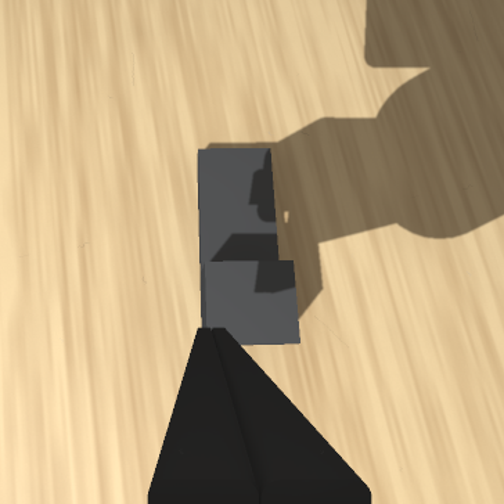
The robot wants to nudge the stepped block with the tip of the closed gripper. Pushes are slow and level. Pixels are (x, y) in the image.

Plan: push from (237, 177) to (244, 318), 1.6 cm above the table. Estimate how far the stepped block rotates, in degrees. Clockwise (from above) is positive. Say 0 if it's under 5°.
0
